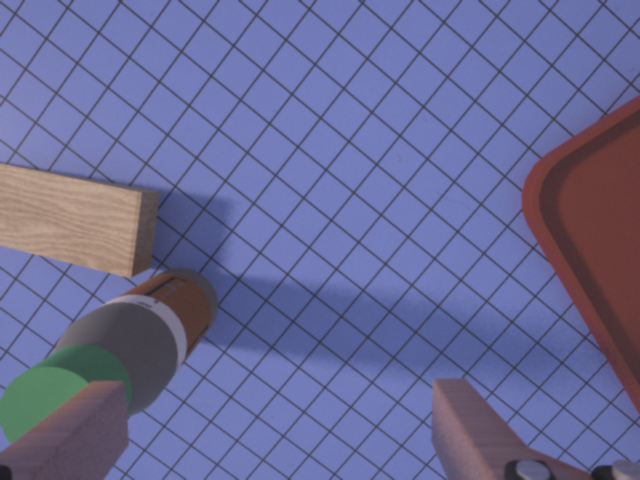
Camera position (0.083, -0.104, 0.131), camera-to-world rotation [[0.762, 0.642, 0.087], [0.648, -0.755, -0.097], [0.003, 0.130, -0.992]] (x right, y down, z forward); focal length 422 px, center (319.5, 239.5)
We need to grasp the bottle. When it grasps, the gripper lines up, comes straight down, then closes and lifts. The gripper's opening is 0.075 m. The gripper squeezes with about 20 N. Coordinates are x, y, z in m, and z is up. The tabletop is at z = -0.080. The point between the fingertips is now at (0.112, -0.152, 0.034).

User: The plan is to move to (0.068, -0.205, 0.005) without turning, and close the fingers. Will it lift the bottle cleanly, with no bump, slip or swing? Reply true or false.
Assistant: true
